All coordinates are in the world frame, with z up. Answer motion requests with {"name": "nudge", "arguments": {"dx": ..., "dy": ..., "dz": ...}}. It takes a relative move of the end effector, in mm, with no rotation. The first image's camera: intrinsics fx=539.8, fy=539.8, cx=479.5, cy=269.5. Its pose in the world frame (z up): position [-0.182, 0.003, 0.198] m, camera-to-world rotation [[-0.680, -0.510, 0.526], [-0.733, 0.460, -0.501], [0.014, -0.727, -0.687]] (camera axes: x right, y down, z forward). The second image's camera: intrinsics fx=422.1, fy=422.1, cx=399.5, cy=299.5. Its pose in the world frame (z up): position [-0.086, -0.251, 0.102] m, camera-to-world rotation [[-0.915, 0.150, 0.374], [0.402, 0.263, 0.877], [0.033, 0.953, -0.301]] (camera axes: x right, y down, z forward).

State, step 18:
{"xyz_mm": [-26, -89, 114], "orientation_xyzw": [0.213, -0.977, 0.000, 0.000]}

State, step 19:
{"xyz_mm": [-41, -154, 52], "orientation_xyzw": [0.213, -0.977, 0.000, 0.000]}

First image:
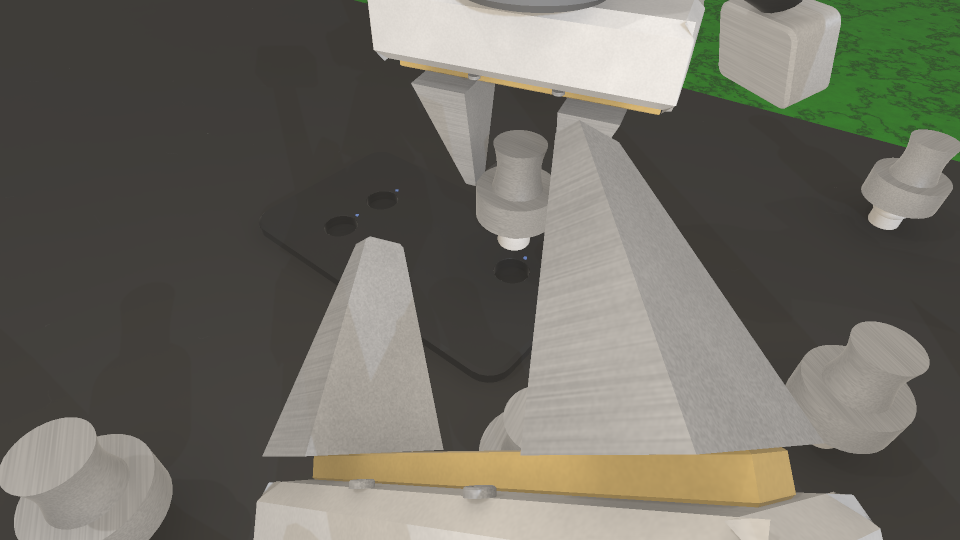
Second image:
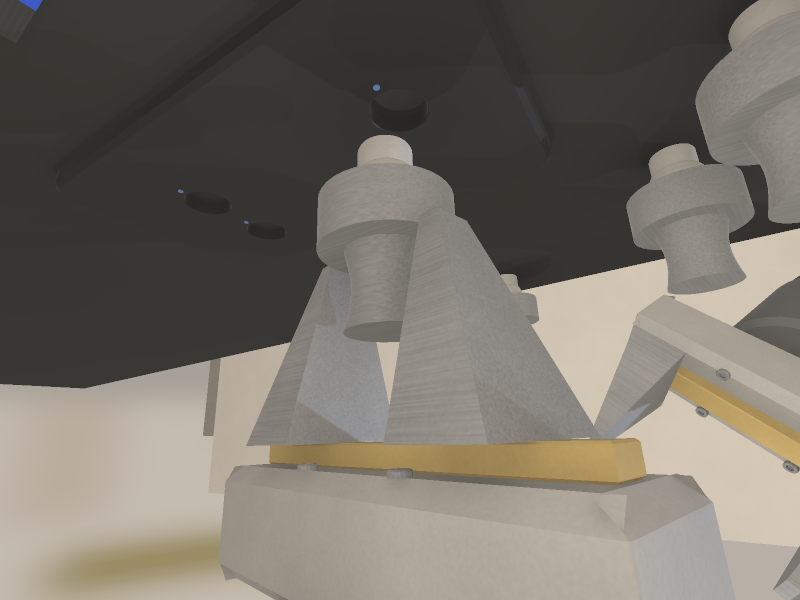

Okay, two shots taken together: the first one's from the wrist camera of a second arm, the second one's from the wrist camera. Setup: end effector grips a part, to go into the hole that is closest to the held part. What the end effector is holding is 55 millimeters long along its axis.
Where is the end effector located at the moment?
[-41, -154, 52]
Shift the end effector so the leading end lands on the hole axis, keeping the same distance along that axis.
{"name": "nudge", "arguments": {"dx": -3, "dy": 4, "dz": 0}}
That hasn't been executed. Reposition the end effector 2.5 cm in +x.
{"name": "nudge", "arguments": {"dx": 25, "dy": 0, "dz": 0}}
